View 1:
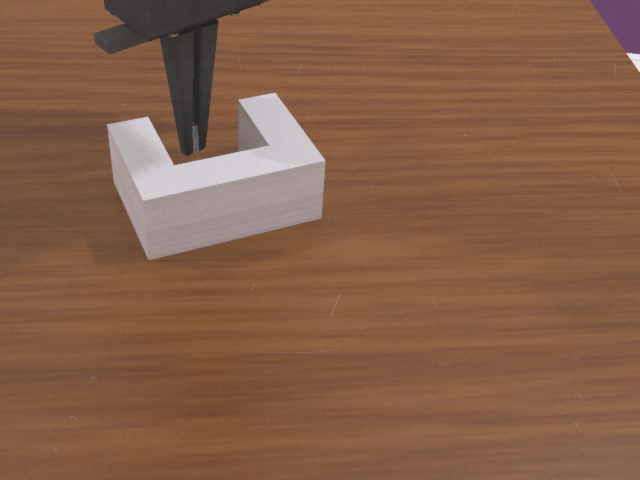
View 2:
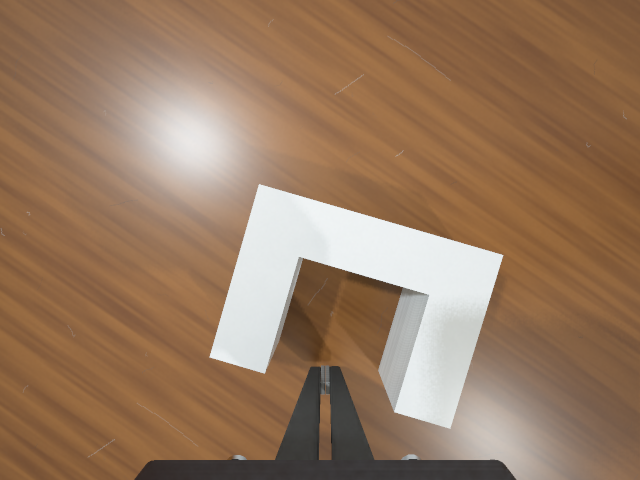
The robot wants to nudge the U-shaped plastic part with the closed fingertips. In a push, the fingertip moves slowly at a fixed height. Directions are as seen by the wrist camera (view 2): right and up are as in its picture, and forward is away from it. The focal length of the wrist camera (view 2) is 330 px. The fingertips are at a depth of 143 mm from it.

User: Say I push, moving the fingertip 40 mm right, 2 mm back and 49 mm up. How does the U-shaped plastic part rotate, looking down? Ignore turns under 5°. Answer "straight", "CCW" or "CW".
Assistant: CCW
